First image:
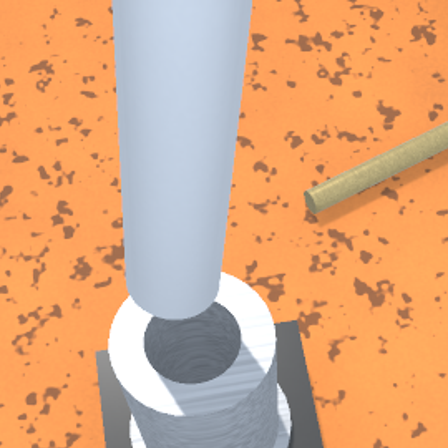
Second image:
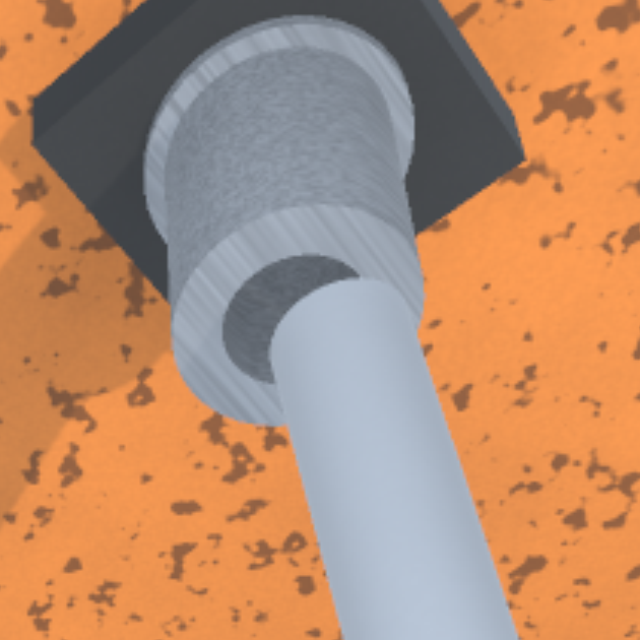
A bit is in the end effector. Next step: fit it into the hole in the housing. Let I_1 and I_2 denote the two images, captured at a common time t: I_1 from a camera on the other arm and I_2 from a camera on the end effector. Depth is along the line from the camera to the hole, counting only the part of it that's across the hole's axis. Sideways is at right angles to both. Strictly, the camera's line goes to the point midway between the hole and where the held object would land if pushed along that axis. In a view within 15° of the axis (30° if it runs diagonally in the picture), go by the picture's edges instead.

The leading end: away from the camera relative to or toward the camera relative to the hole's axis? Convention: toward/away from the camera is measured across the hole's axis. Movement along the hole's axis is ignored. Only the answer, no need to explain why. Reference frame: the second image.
Toward
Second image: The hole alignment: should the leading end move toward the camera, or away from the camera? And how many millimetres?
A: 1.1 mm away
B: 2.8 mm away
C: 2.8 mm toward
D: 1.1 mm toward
B
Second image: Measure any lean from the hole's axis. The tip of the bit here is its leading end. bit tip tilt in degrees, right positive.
-5
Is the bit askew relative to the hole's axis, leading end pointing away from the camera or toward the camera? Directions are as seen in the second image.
Toward
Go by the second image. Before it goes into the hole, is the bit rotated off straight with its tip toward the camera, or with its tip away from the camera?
It's rotated with its tip toward the camera.
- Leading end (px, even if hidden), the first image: [172, 285]
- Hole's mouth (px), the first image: [192, 339]
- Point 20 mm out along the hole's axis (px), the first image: [173, 252]
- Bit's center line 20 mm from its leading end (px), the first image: [176, 173]
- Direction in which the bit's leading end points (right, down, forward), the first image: [-0.14, 0.42, 0.90]
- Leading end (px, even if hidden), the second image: [336, 329]
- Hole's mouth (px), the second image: [295, 321]
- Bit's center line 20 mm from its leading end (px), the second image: [384, 489]
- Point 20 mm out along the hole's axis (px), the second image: [311, 457]
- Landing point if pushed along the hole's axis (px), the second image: [329, 284]
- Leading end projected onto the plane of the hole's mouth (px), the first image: [179, 313]
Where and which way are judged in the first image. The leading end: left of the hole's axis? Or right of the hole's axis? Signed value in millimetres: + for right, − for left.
-0.9
